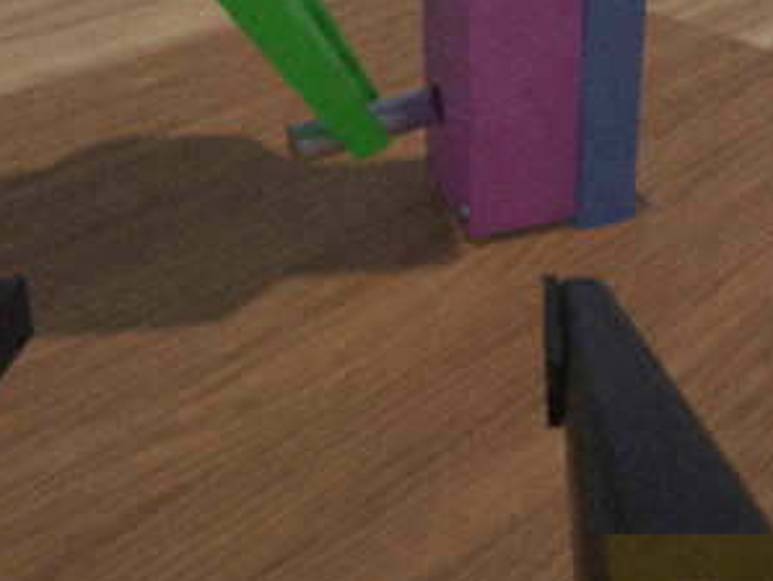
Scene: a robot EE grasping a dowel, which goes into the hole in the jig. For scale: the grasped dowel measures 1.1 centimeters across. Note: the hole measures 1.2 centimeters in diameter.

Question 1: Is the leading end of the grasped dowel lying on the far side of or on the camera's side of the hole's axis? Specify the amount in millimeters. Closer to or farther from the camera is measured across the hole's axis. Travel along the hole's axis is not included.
Can't tell exactly from this view: probably between 1.0 mm to the camera's side and 11.0 mm to the far side. A closer look or another angle would help.
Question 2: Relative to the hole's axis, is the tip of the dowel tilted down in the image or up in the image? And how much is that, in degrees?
up, 6°
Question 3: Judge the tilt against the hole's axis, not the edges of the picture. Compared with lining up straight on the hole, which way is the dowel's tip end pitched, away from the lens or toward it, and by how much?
Away from the lens, 7°
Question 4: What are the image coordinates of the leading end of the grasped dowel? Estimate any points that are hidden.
[424, 107]
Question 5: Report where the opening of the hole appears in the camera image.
[437, 104]
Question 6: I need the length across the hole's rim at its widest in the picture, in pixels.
42 px
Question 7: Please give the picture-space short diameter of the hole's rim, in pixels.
12 px
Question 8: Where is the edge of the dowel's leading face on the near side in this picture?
[432, 105]
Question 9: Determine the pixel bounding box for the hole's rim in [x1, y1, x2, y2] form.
[430, 83, 444, 125]
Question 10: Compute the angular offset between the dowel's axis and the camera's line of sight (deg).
68°
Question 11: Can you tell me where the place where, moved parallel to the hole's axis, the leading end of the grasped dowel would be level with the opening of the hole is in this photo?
[435, 105]
